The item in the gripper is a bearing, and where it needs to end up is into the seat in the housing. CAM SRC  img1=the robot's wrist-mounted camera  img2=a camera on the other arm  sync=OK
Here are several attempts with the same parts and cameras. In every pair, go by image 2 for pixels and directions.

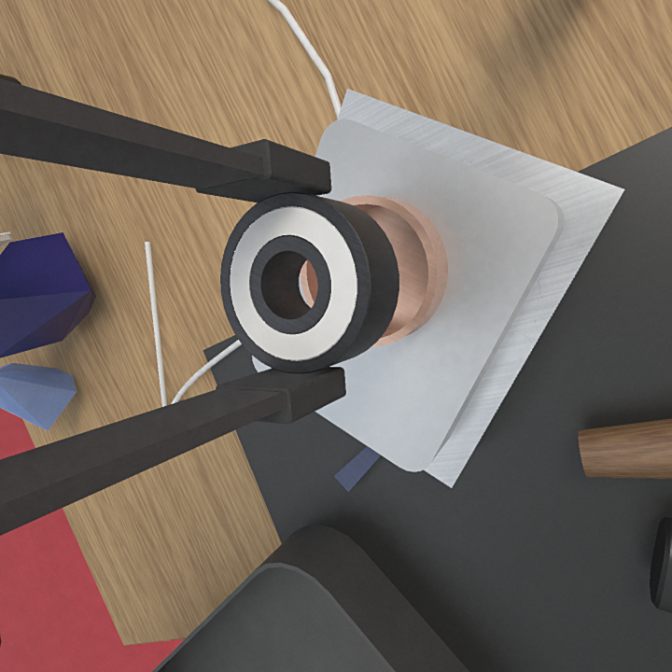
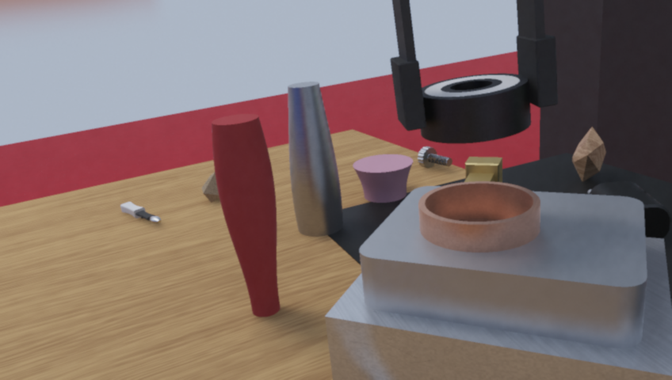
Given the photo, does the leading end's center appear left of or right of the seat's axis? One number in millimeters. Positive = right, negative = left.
-0.6

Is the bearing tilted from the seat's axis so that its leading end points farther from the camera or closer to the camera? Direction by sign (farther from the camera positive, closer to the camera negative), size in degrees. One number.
1

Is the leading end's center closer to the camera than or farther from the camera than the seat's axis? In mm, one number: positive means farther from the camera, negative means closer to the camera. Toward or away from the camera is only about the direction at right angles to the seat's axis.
2.8
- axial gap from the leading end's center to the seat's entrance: 30.3 mm

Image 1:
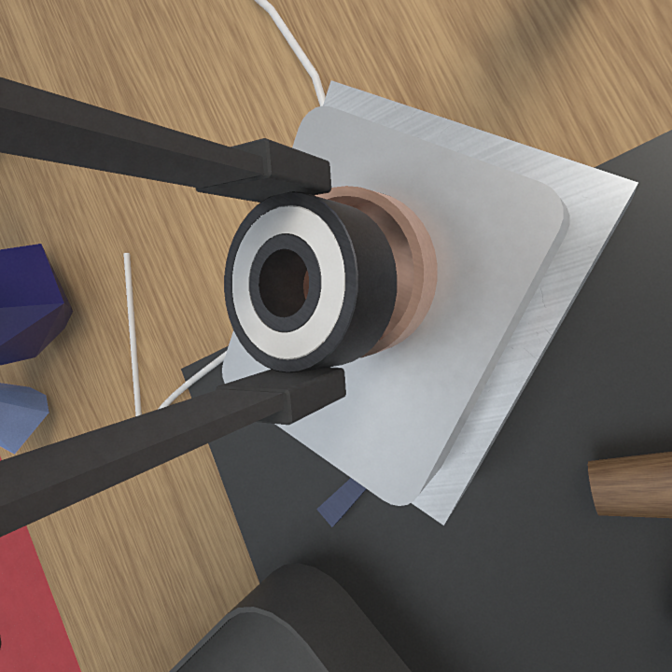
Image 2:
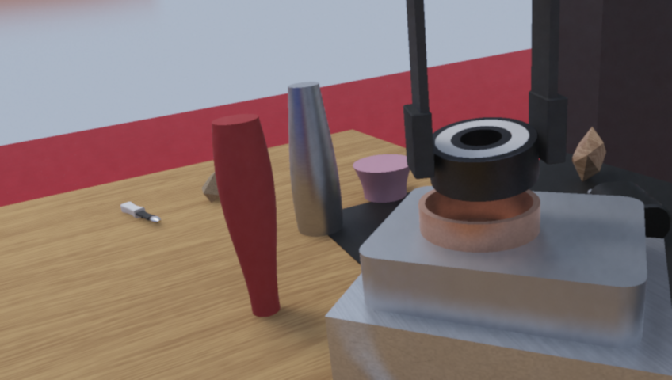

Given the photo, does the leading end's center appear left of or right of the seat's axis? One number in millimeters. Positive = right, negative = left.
2.4

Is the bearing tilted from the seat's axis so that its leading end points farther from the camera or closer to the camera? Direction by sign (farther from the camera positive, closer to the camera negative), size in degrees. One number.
9

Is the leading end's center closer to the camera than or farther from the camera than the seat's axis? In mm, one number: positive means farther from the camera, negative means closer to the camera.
1.6
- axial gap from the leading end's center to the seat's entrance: 10.3 mm
